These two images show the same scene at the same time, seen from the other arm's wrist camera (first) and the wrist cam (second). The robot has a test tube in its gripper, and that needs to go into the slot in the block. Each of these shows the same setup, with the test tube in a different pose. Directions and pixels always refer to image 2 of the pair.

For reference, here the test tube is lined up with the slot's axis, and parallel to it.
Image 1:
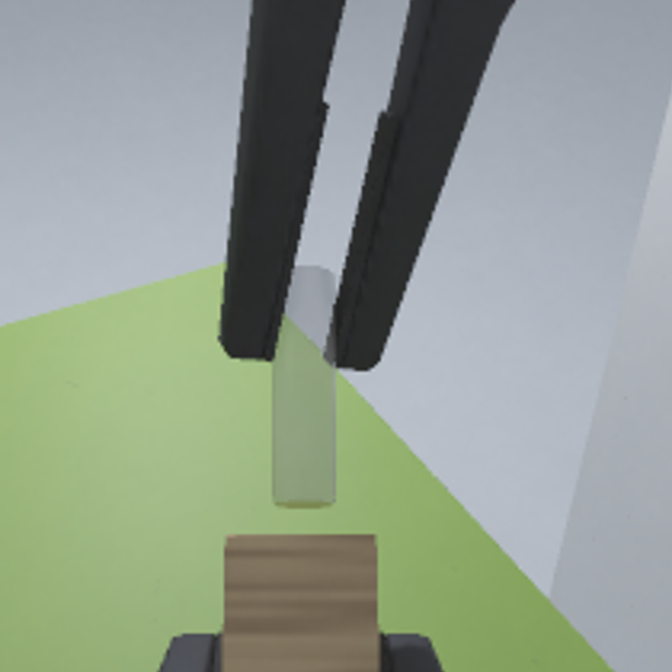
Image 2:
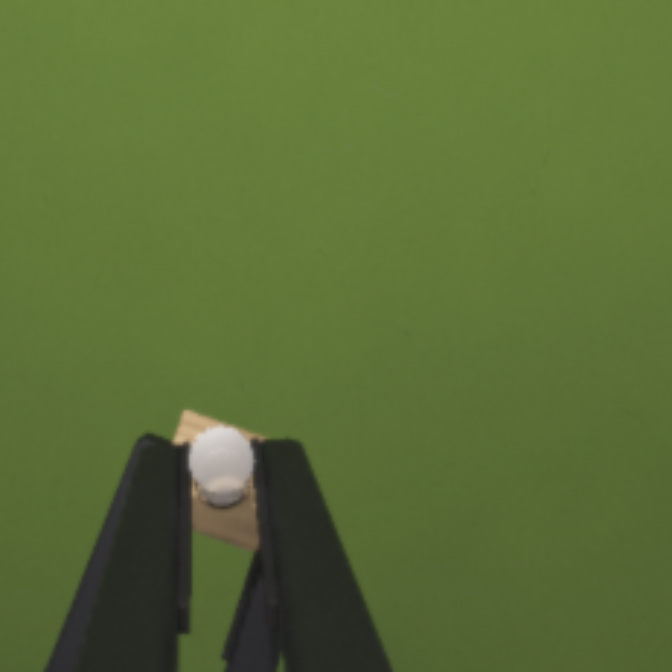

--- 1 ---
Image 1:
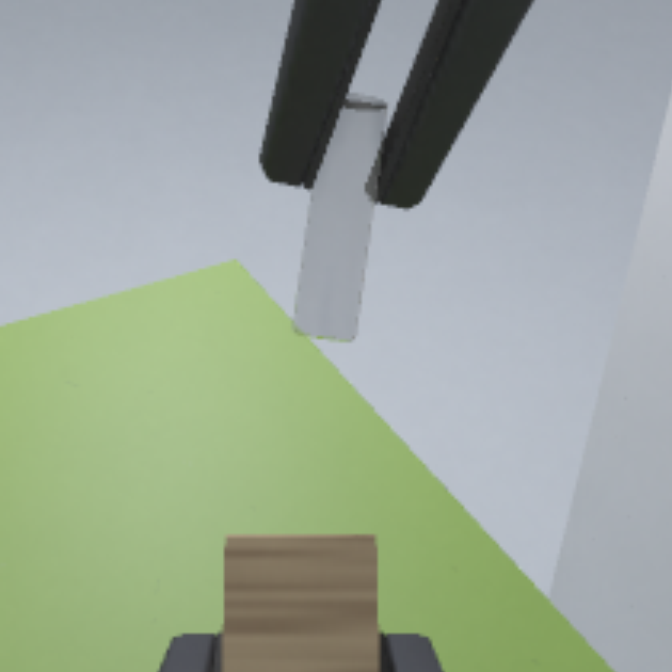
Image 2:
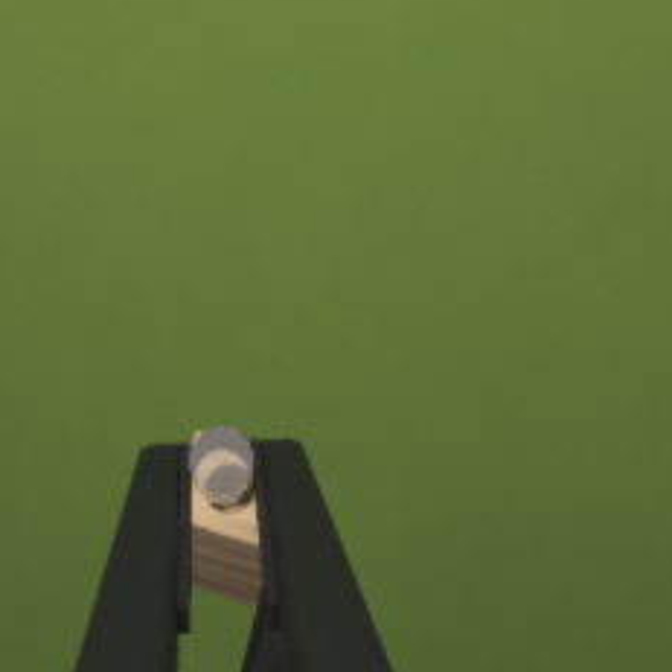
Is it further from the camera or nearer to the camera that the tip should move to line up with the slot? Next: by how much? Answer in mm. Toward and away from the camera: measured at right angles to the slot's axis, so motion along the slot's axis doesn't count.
7.5 mm further

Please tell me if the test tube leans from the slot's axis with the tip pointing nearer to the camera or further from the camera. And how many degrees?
16 degrees further

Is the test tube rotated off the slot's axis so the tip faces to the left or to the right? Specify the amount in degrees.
1 degree left

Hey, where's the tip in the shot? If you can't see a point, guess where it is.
(222, 477)

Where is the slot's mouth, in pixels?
(229, 488)

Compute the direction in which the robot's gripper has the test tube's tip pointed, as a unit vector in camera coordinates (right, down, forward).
[0.02, 0.36, 0.93]

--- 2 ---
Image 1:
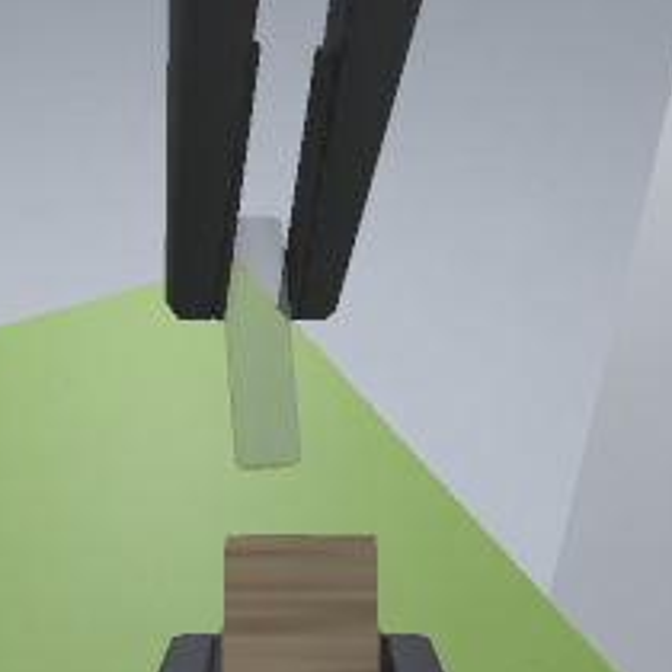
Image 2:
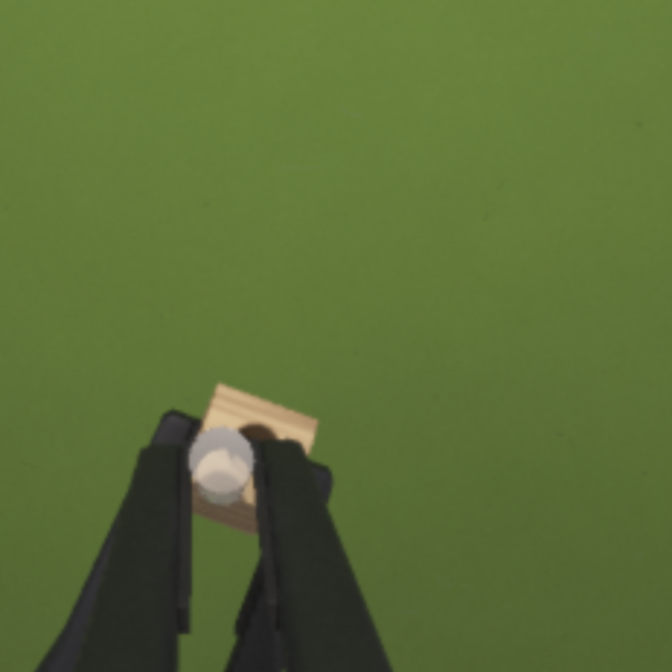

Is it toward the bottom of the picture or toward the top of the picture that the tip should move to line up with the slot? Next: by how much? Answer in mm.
5.8 mm up

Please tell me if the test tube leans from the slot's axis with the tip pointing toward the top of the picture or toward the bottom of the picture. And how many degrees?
2 degrees up

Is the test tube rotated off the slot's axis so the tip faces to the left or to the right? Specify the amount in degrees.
6 degrees right

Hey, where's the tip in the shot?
(222, 477)

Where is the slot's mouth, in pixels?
(255, 450)

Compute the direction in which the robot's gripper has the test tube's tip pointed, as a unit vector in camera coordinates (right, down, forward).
[0.02, 0.36, 0.93]

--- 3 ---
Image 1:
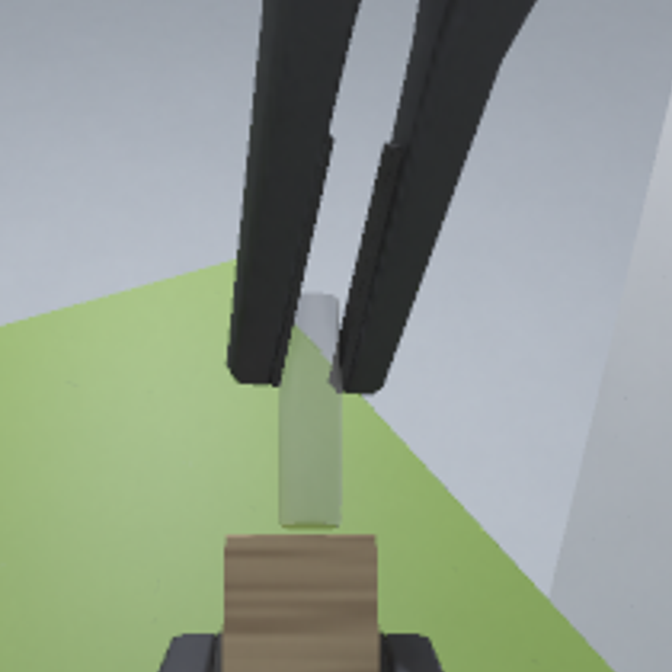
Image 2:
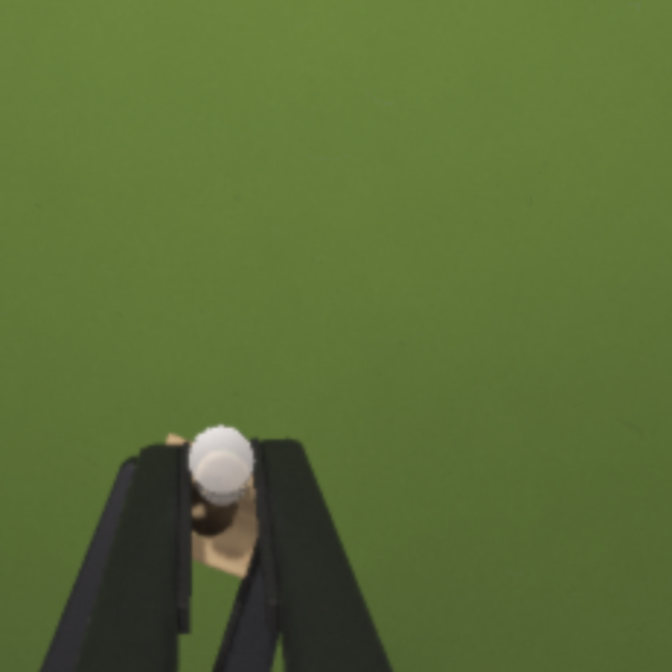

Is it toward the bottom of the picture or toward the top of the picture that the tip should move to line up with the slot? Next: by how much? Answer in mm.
4.6 mm down

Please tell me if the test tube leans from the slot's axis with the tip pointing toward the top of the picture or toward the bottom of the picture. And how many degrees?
0 degrees

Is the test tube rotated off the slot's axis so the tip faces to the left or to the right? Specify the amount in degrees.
0 degrees

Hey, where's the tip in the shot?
(222, 477)

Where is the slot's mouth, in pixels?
(208, 506)

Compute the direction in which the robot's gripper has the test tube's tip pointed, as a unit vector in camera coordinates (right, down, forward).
[0.02, 0.36, 0.93]
